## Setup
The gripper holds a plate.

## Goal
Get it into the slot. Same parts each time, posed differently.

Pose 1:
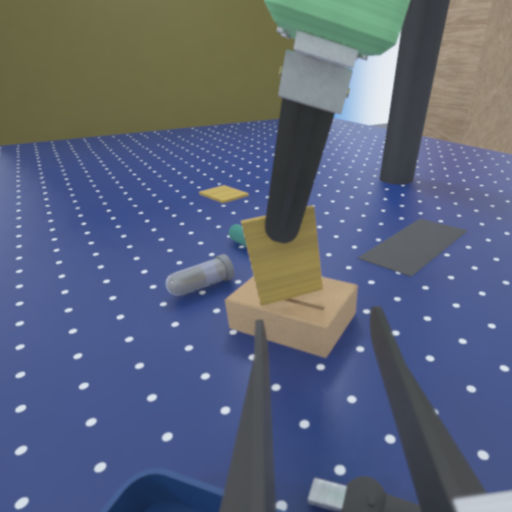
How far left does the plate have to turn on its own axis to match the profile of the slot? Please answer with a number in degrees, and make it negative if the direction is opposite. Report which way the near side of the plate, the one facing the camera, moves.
+42.9

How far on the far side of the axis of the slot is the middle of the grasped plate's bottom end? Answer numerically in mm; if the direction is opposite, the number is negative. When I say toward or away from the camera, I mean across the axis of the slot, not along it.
-1.5

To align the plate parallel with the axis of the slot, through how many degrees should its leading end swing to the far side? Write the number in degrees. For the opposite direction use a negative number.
-1.2

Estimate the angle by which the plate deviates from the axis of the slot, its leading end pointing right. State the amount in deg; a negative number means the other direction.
+5.9

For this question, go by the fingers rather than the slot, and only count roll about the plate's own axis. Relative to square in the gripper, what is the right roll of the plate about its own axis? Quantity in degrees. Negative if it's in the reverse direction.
+16.3

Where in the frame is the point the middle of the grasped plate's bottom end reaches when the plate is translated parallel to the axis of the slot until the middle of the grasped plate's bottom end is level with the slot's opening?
(292, 302)

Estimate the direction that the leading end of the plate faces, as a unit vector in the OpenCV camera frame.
[0.11, 0.79, 0.61]

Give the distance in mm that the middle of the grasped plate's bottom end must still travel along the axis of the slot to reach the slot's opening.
4.7 mm

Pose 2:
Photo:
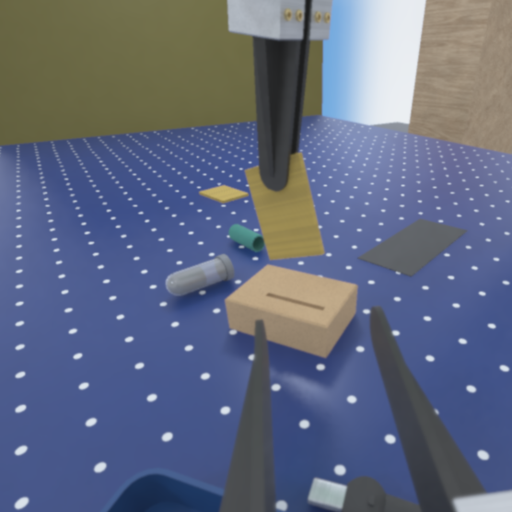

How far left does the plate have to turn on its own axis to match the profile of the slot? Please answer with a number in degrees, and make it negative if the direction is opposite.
-8.2

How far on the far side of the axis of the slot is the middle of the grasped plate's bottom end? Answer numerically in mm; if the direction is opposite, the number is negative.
+4.0

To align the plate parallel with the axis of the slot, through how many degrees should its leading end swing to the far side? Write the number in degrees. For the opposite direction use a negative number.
+16.0

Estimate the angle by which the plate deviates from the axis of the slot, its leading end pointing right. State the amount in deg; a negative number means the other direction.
+12.4

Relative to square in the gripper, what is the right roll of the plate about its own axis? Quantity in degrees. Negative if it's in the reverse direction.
+1.1

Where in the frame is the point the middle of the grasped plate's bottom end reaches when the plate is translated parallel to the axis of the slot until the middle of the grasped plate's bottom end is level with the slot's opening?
(297, 298)

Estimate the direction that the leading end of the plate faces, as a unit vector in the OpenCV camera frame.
[0.23, 0.91, 0.35]

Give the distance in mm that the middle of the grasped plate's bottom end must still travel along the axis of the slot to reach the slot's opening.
30.8 mm

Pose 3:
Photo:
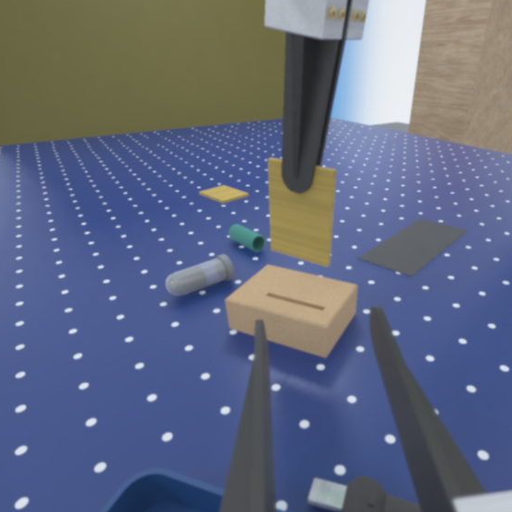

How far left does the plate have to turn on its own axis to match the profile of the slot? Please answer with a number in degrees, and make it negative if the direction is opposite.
-5.3

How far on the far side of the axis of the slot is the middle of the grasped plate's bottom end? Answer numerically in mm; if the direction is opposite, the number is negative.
+7.6

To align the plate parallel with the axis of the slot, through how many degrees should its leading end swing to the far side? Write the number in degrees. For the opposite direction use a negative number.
-0.1

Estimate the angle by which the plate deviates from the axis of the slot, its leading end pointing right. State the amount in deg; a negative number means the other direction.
-2.1

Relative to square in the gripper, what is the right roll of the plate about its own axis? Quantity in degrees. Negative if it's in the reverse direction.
0.0

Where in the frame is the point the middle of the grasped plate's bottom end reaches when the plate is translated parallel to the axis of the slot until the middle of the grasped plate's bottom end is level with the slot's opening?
(300, 295)

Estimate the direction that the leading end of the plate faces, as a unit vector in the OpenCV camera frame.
[-0.03, 0.81, 0.59]

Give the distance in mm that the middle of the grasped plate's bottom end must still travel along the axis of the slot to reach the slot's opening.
28.7 mm
